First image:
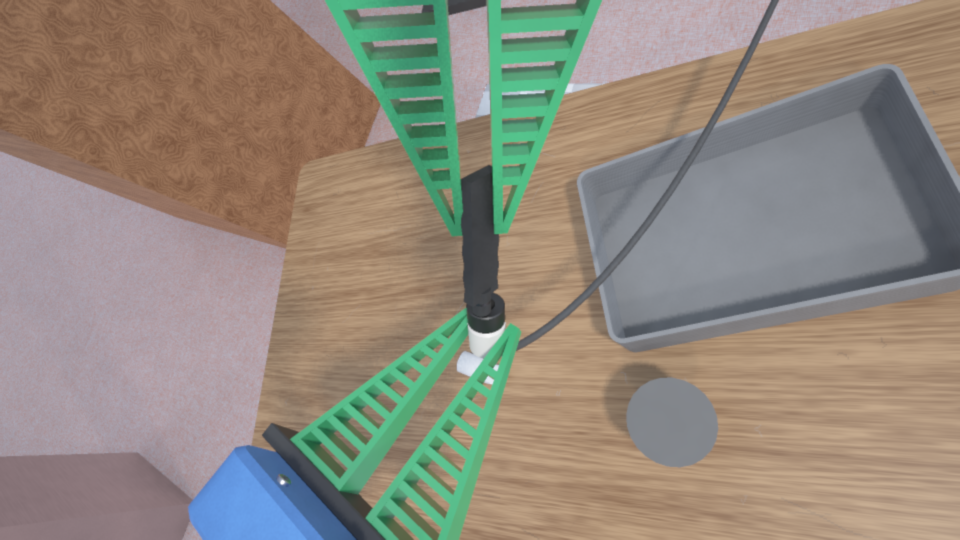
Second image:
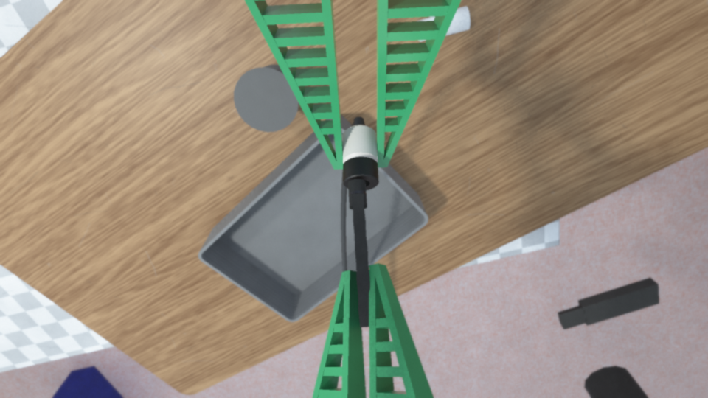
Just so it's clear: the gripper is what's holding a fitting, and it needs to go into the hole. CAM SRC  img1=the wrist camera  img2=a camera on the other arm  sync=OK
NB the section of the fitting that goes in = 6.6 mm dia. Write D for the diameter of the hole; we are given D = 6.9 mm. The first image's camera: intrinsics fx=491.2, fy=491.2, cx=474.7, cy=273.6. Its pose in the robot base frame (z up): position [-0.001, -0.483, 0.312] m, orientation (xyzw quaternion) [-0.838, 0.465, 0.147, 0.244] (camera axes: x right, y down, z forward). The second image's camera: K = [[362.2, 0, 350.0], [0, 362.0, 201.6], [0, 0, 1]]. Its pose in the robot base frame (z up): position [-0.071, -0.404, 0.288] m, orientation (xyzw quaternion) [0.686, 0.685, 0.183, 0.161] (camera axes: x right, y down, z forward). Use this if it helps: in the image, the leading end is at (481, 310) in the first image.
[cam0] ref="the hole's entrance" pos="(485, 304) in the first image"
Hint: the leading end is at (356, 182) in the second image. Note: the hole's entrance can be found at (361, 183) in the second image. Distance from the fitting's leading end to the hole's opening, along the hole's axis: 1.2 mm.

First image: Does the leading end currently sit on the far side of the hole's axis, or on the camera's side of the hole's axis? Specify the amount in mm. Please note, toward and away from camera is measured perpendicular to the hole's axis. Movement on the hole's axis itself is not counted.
Camera's side, 4.1 mm
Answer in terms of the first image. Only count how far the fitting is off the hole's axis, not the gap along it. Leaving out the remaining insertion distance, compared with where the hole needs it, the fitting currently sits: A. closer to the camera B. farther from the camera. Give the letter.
A
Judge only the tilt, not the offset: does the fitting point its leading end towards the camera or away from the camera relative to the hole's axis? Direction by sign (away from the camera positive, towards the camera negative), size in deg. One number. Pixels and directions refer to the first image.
-5
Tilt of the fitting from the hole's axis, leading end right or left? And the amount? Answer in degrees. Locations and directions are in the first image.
Left, 2°
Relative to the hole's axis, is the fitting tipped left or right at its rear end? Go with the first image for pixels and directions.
Right
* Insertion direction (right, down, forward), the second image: [-0.02, -0.92, 0.40]
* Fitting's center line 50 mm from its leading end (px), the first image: (480, 178)
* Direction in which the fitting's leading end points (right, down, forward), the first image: [0.01, 0.80, 0.60]
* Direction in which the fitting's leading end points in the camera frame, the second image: [-0.06, -0.95, 0.32]
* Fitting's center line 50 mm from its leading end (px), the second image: (366, 322)
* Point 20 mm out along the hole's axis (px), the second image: (362, 232)
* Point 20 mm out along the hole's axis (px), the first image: (483, 261)
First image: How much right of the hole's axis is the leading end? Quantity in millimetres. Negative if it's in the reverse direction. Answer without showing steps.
-1.5
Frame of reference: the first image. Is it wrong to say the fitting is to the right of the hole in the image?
Yes
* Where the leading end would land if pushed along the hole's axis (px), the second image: (356, 179)
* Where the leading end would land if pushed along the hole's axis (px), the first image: (481, 312)
